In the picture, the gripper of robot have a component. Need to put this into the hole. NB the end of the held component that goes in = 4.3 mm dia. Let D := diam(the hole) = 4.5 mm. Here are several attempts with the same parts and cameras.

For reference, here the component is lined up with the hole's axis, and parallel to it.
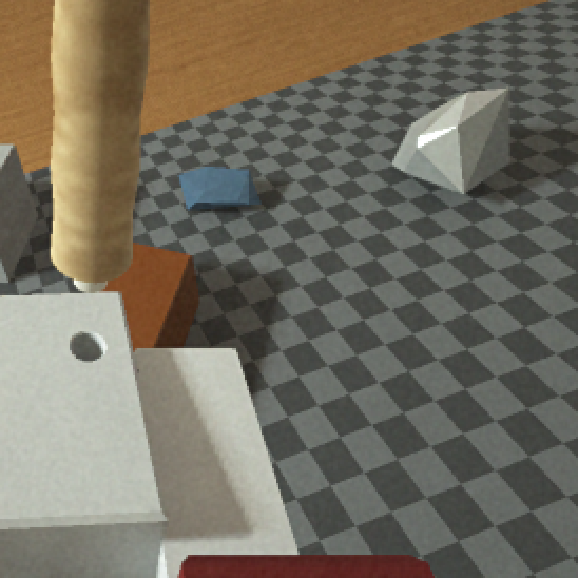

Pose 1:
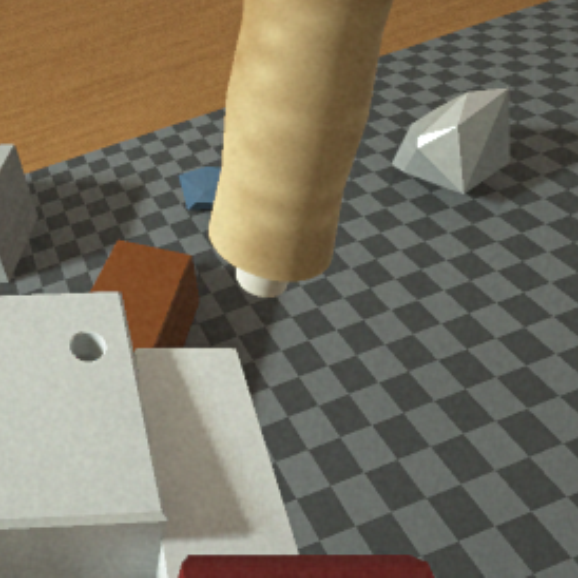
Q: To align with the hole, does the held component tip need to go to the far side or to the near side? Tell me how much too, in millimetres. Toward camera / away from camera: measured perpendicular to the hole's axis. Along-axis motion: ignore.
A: far side, 11.8 mm

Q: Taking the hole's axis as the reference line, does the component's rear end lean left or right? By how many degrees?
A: left, 0.9°

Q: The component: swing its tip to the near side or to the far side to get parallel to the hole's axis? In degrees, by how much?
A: far side, 0.9°

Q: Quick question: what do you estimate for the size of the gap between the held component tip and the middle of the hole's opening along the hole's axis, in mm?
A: 27.6 mm

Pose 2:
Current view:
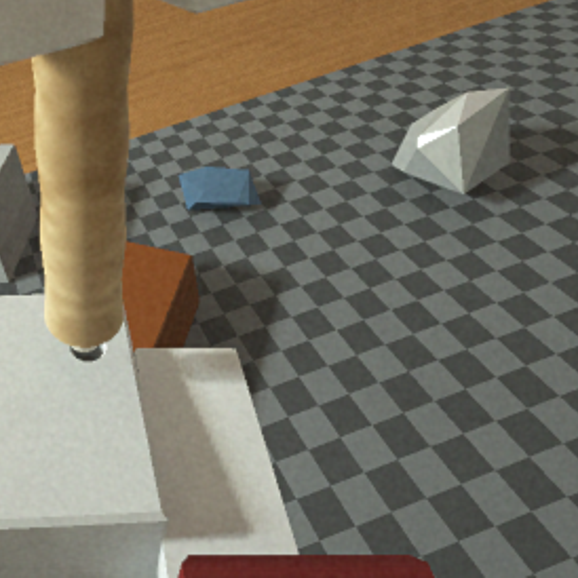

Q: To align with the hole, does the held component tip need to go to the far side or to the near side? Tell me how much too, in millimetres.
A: far side, 1.6 mm

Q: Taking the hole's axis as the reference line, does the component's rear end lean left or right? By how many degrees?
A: left, 1.8°

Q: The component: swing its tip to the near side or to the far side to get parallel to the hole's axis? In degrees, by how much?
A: near side, 1.7°

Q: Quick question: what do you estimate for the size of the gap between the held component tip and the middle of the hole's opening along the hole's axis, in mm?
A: 3.3 mm
